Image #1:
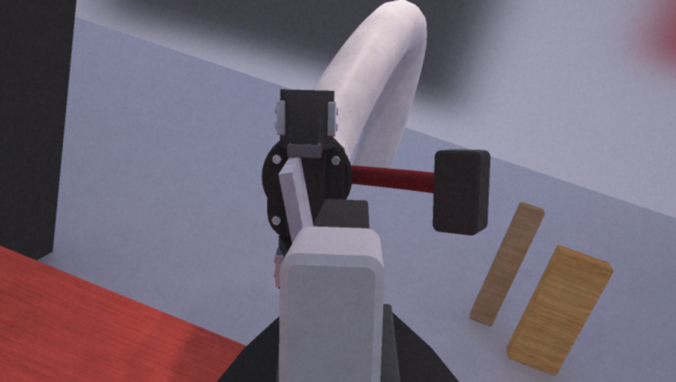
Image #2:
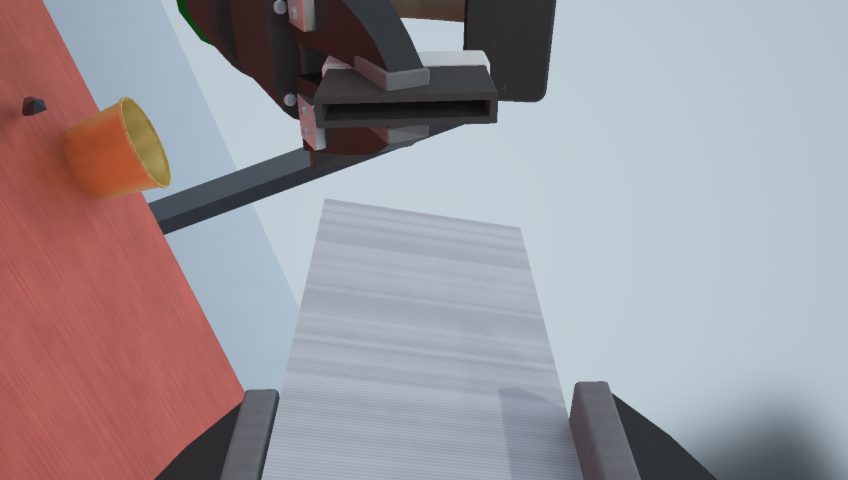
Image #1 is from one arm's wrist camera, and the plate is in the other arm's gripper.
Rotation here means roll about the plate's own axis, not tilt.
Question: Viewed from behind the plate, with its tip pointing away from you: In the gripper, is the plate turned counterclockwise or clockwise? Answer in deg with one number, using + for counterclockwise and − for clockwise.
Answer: -12
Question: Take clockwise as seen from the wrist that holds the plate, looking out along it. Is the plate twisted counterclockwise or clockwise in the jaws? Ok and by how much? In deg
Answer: 12° clockwise
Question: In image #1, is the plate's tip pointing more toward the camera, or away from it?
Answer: Toward
